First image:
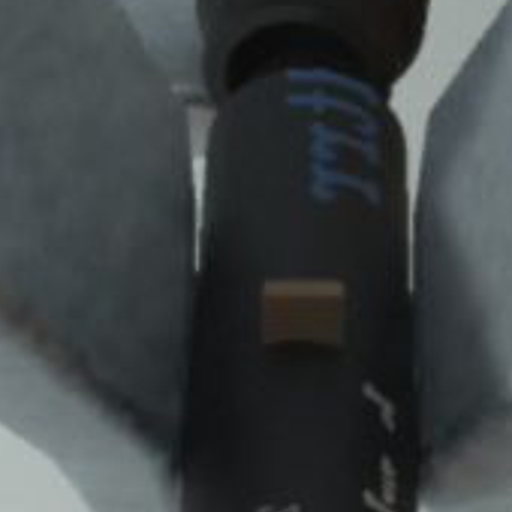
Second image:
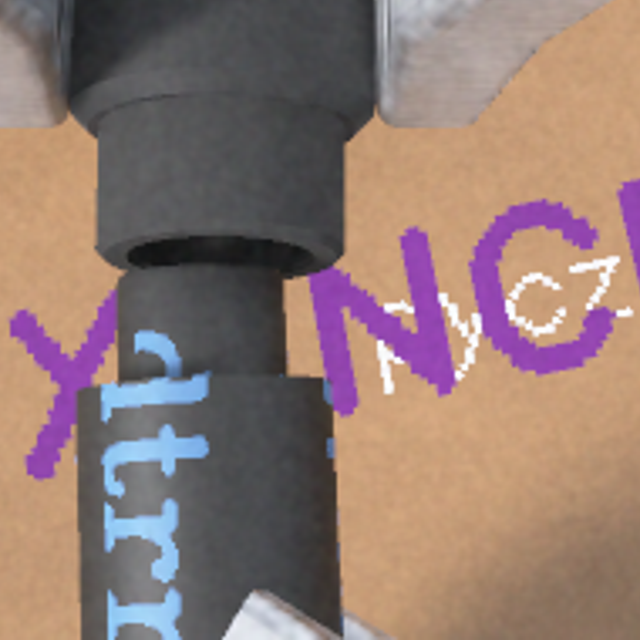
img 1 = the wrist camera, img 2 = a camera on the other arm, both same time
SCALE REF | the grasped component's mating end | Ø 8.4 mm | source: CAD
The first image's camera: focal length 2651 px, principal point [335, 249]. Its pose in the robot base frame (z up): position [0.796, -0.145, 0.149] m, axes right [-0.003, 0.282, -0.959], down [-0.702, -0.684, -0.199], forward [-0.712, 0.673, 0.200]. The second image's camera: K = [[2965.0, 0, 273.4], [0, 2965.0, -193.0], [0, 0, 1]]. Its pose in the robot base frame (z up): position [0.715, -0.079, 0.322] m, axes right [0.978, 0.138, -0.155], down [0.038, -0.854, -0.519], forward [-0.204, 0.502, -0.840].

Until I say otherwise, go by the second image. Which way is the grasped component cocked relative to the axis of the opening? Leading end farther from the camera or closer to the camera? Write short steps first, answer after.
Leading end at [199, 274]
10 mm back along its center line: [206, 480]
If it were straight, that would be at [196, 478]
The difference has a component of 3.2 px farther from the camera
At about 3.26 px/mm, that's 3.2 / 3.26 = 1.0 mm
Its back end leans asin(1.0 / 10) = 6° that way, so its leading end points closer to the camera
Answer: closer
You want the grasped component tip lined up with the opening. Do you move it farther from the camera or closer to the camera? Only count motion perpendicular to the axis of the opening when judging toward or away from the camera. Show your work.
The second image: leading end at [199, 274], opening at [220, 257]
The first image: leading end at [307, 102], opening at [296, 80]
Let g be the gap along the axis, d the offset away from the second image's camera, and s the offset to the right in the second image
s ≈ -1.0 mm
In the second image it looks 0.8 mm out along the axis: 0.97 g + 0.23 d = 0.8
In the first image it looks 1.0 mm across the axis (right is positive): 1.0 d + 0.03 s = 1.0
Solving: g = 0.6 mm, d = 1.0 mm
Answer: closer
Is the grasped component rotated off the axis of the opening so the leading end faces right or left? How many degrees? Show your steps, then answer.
Leading end at [199, 274]
10 mm back along its center line: [206, 480]
If it were straight, that would be at [196, 478]
The difference has a component of 10.7 px right
At about 20.61 px/mm, that's 10.7 / 20.61 = 0.5 mm
Its back end leans asin(0.5 / 10) = 3° that way, so its leading end points left
Answer: left, 3 degrees
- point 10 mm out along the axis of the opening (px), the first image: [276, 176]
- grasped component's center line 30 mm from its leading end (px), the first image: [300, 412]
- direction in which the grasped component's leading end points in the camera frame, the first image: [0.00, -0.61, 0.79]
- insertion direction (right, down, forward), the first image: [0.11, -0.63, 0.77]
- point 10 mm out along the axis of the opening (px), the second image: [217, 462]
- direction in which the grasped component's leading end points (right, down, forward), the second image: [-0.04, -0.96, 0.27]
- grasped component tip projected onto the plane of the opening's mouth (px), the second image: [199, 262]
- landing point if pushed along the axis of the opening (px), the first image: [308, 96]
